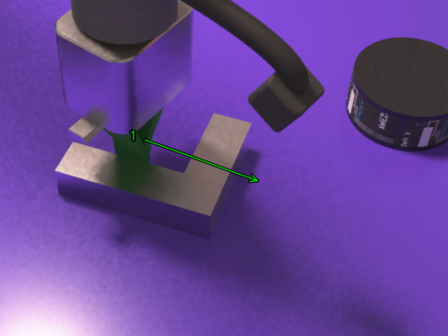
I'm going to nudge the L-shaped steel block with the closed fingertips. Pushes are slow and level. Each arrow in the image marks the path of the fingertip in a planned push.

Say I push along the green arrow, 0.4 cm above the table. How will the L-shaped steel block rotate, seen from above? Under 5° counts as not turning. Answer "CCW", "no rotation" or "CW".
CW
